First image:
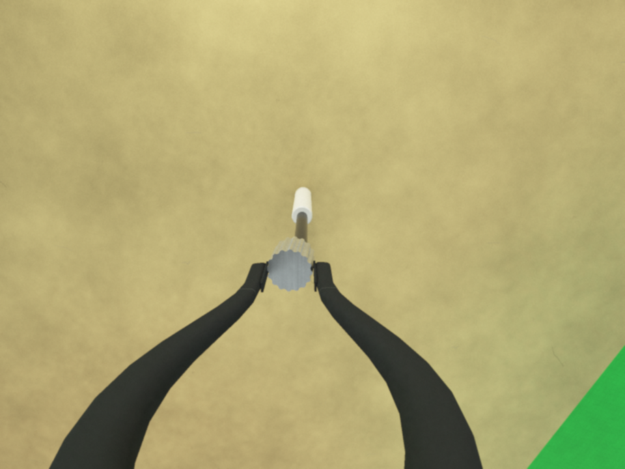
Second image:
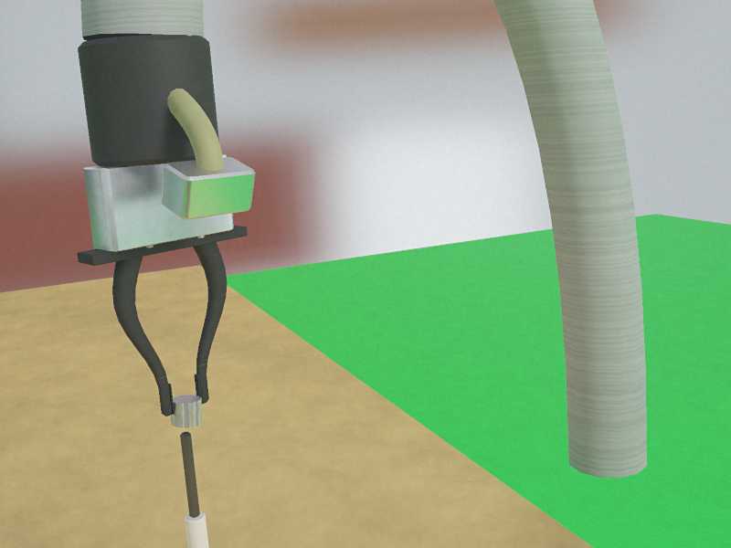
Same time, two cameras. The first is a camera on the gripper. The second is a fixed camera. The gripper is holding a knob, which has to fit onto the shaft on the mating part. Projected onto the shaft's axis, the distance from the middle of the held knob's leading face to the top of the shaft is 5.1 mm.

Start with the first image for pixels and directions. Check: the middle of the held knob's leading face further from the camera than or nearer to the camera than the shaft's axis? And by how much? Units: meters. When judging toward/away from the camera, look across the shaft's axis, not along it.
0.0019 m further

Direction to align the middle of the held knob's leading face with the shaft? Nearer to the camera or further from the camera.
nearer

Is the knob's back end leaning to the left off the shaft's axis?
yes

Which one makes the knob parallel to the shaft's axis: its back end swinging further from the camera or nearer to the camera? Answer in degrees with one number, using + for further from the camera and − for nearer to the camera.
-1

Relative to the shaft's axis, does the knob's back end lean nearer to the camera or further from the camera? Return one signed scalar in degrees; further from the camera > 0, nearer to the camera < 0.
1
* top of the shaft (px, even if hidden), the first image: (300, 248)
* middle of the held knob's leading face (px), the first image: (294, 256)
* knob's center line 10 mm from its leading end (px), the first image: (291, 265)
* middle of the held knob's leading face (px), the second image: (186, 423)
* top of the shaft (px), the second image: (185, 432)
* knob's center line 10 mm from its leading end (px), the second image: (186, 407)
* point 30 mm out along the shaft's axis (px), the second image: (179, 386)
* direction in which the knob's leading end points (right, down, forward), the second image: [0.00, 0.99, 0.14]
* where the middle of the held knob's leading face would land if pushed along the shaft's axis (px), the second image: (187, 430)
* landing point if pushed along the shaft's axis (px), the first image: (294, 251)
